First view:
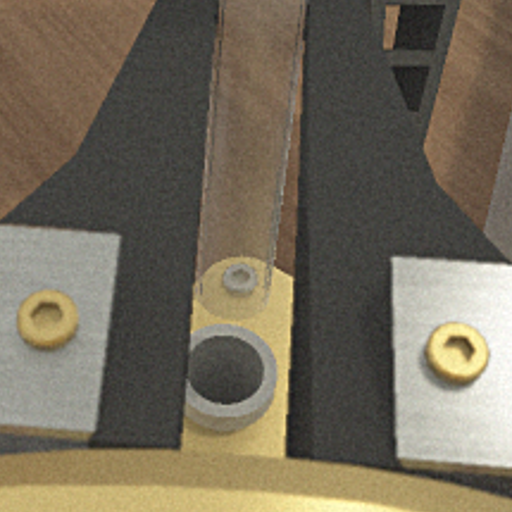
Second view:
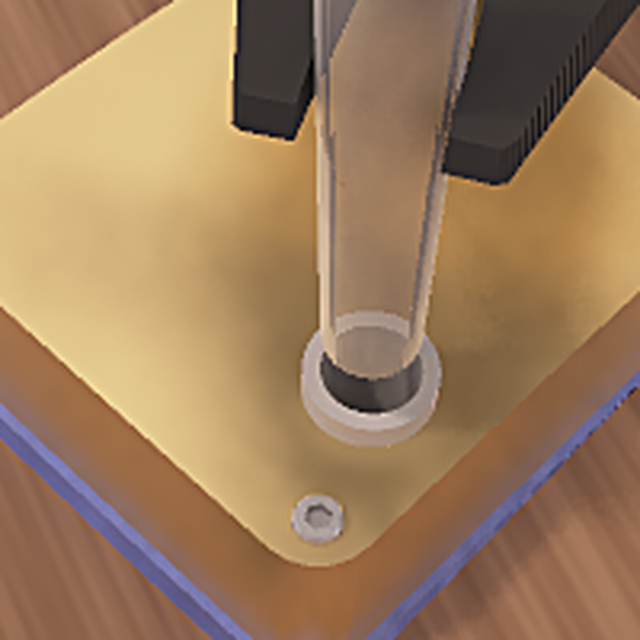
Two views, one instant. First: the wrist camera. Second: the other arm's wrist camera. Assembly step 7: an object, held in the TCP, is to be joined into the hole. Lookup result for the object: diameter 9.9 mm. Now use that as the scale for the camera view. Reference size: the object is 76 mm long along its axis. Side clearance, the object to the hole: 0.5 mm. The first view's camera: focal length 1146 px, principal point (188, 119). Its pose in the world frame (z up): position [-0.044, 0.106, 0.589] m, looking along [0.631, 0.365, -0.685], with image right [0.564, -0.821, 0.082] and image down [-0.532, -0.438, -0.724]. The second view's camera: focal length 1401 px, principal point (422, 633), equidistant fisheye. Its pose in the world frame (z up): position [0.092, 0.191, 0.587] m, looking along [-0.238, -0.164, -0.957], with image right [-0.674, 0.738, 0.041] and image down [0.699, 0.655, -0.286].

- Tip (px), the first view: (232, 292)
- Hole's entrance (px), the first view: (225, 369)
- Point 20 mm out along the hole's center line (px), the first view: (233, 288)
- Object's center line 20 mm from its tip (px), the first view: (244, 177)
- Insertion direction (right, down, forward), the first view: [-0.03, 0.67, 0.74]
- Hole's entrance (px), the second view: (371, 369)
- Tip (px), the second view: (372, 330)
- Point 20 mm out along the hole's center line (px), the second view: (386, 259)
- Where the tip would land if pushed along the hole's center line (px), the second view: (363, 399)
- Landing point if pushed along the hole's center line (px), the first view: (226, 345)
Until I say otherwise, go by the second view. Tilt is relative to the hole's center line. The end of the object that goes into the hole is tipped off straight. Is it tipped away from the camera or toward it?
away
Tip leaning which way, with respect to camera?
Away from the camera.
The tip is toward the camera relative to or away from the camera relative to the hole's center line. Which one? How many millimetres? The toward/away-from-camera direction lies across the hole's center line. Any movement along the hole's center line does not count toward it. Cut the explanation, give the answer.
Toward, 4 mm
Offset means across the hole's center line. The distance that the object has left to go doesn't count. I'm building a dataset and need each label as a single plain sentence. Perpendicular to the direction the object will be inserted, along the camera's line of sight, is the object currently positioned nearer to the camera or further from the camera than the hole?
It is positioned nearer to the camera.
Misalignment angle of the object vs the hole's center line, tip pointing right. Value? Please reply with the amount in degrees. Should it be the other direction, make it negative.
1
